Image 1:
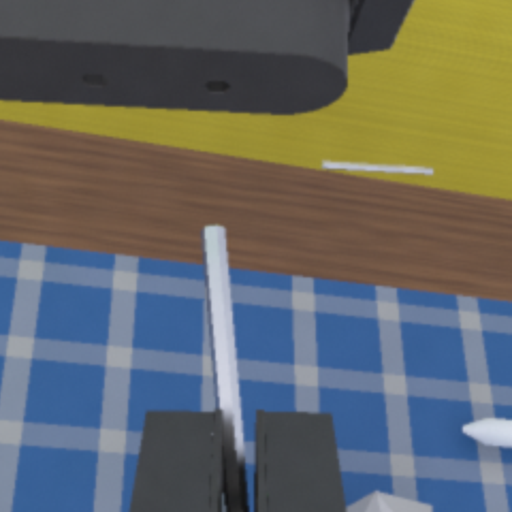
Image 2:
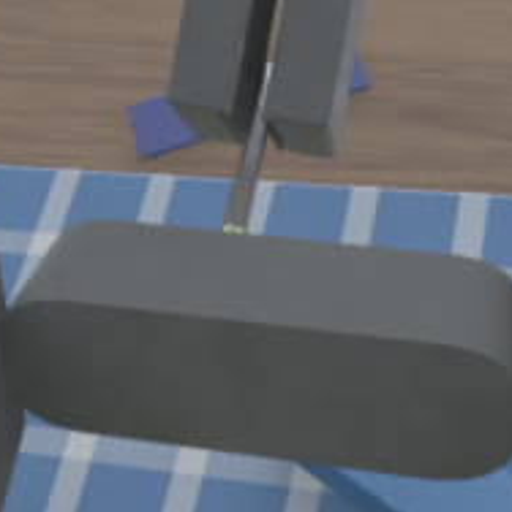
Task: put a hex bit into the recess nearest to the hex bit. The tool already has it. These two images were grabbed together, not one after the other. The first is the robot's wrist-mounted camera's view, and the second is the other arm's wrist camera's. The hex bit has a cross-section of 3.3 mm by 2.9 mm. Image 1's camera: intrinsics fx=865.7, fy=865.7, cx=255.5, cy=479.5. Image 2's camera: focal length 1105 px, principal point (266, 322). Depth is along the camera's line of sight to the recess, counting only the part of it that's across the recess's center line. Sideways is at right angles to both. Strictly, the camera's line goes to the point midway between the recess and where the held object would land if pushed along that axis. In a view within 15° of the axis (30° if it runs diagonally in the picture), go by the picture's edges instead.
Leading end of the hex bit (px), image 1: (212, 227)
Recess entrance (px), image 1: (217, 87)
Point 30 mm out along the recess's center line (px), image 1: (214, 312)
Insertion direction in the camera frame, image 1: [0.01, -1.00, 0.02]
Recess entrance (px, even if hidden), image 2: (193, 300)
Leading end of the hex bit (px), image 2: (232, 236)
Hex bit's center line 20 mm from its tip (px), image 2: (249, 163)
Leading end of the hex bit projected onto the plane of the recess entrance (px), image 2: (197, 317)
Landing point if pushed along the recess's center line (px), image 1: (213, 95)
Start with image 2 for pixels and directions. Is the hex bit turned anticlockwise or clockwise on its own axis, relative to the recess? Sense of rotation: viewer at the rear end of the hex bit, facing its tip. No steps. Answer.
Anticlockwise
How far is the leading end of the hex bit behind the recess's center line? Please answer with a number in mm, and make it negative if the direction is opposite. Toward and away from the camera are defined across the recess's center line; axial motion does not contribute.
2.0
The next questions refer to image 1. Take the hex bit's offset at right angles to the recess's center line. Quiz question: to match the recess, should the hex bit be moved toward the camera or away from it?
Toward it
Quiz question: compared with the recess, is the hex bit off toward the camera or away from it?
Away from it
